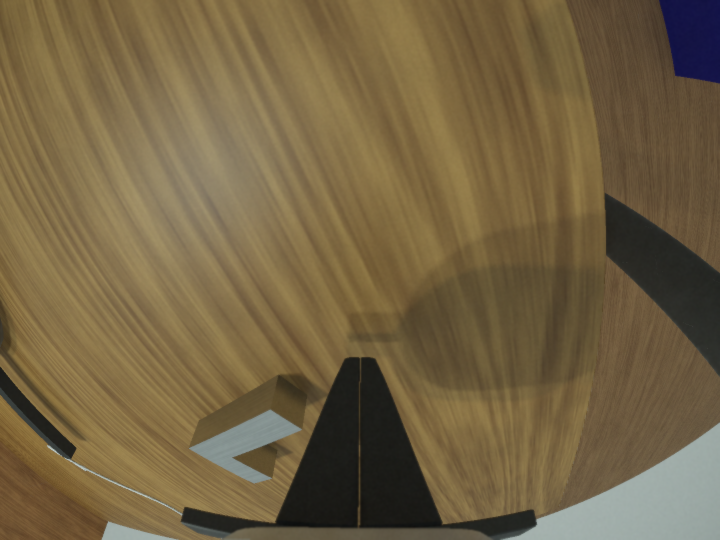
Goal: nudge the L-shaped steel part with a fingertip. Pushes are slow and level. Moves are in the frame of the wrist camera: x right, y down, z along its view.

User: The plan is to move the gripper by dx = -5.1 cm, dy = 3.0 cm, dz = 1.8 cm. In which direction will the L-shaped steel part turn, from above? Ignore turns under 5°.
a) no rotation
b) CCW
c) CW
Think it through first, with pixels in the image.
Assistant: The push goes from (360, 361) to (256, 405).
In the image, it goes mostly left.
The center of mass is at (243, 435).
The push's line passes above the center of mass.
Pushing left, above the center of mass, turns it counterclockwise.
Answer: b
